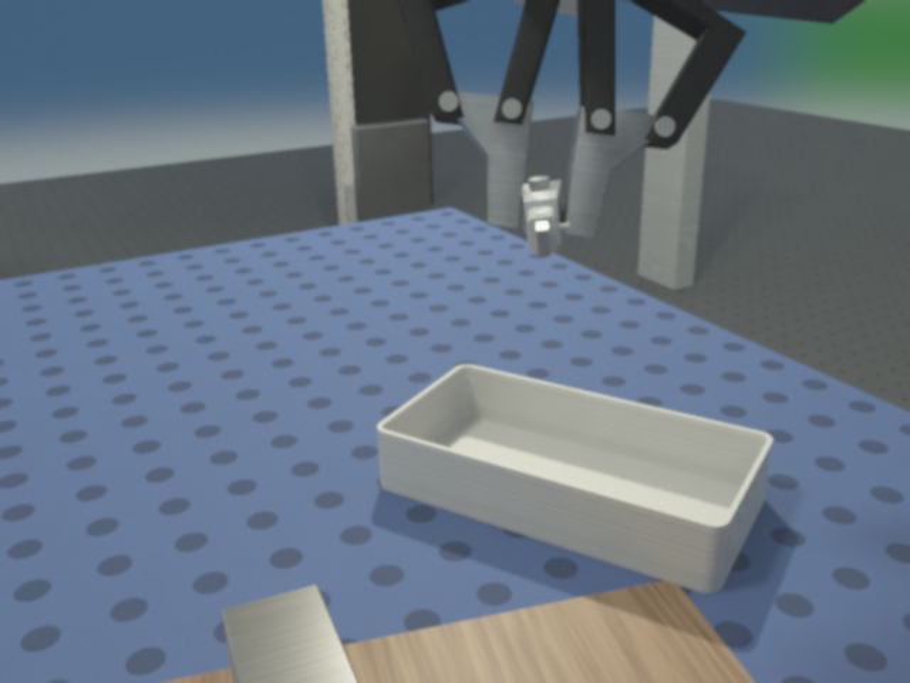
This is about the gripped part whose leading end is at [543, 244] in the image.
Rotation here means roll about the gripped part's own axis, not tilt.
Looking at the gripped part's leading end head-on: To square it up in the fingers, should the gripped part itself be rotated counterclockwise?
no
